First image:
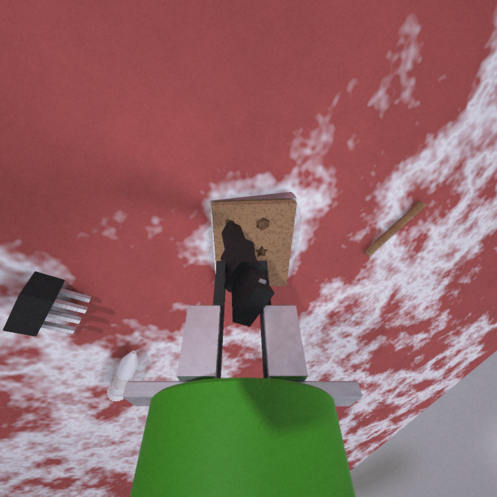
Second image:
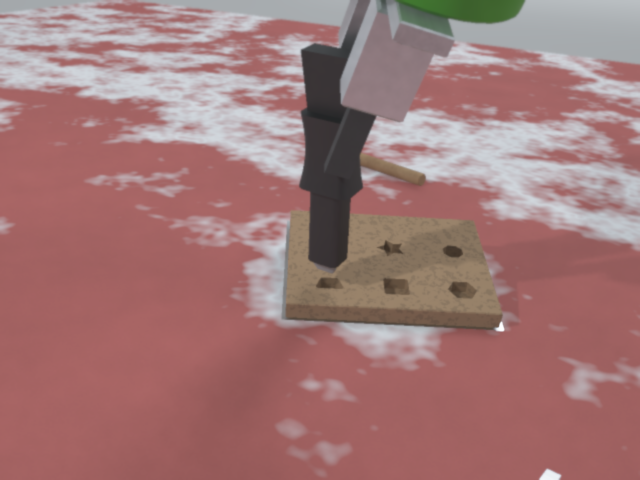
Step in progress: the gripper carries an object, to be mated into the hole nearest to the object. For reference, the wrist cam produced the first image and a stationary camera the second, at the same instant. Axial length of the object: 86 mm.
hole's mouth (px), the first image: (230, 225)
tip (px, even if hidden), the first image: (230, 227)
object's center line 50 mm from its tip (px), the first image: (240, 264)
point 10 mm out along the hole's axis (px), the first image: (230, 231)
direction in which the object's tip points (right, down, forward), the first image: [-0.16, -0.50, 0.85]
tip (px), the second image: (327, 268)
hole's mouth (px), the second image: (329, 283)
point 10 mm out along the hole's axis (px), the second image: (331, 263)
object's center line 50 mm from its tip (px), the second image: (332, 151)
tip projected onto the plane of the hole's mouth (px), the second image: (326, 282)
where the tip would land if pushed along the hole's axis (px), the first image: (230, 223)

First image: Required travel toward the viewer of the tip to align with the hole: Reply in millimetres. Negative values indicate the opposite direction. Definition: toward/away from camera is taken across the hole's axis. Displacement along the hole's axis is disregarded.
-1

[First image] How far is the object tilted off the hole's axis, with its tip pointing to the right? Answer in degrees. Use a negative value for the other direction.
-5

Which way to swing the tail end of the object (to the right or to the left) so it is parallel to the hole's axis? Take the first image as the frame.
left

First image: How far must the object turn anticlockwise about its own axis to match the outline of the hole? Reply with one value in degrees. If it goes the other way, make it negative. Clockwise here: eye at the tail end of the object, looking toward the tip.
30

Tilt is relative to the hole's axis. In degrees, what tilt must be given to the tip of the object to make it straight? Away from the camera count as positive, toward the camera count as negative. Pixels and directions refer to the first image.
-2°

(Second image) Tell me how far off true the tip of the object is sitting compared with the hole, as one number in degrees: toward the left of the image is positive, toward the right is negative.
-2°

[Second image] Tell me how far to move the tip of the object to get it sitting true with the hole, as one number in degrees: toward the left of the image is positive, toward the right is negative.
2°
